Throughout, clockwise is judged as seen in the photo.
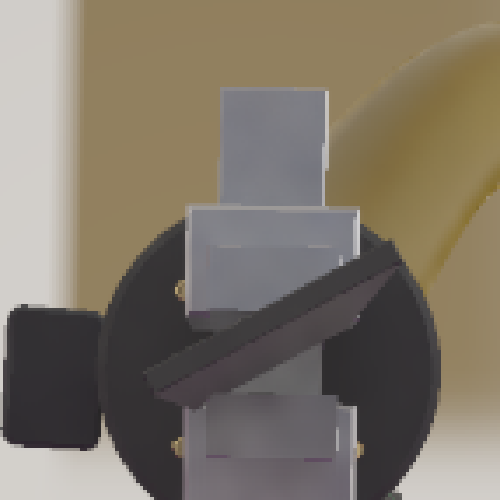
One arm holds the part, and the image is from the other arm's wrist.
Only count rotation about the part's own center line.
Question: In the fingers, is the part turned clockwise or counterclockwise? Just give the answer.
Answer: counterclockwise
